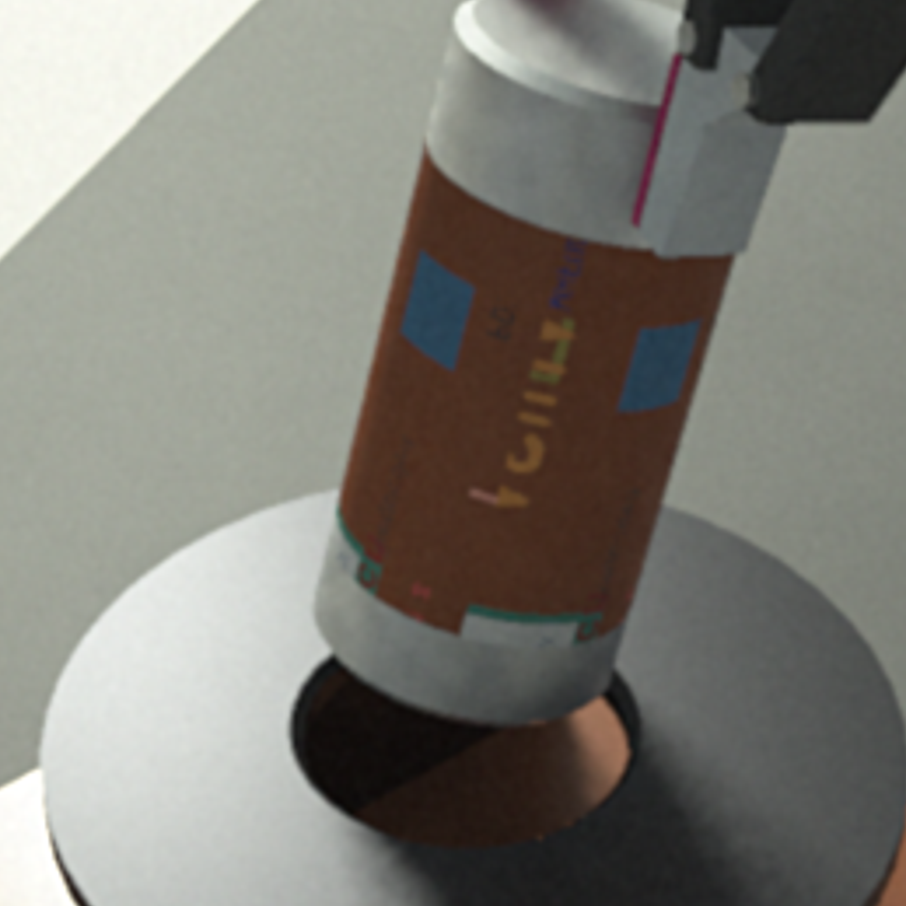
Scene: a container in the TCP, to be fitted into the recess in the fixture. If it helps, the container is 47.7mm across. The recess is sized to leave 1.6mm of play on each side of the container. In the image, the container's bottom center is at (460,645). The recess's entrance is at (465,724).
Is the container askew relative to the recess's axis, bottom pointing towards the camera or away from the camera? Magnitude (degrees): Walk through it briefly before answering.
If it were straight, the container would be seen about 50° from end-on
It's seen about 60° from end-on
Its top leans 60 - 50 = 10° away from the camera, so its bottom points towards the camera
Answer: 10° towards

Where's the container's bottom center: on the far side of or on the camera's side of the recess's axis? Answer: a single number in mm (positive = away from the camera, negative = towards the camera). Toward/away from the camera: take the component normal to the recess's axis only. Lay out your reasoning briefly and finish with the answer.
Bottom at (460,645), recess at (465,724)
Gap along the axis ≈ 8.8 mm
Pushed straight in, it lands at (460,688)
Its miss has a component of 36.5 px away from the camera
Scale that way ≈ 4.25 px/mm
Offset = 36.5 / 4.25 = 8.6 mm
Answer: 8.6

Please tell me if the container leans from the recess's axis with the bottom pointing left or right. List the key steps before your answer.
Bottom at (460,645)
50 mm back along its center line: (536,363)
If it were straight, that would be at (462,383)
The difference has a component of 74.6 px right
At about 6.79 px/mm, that's 74.6 / 6.79 = 11.0 mm
Its top leans asin(11.0 / 50) = 13° that way, so its bottom points left
Answer: Left

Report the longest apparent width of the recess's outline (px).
327

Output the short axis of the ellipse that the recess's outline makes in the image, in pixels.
218

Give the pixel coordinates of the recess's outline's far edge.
(466,619)

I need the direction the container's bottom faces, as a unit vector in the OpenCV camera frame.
[-0.23, 0.87, 0.44]

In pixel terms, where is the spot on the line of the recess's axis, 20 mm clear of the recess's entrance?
(466,625)
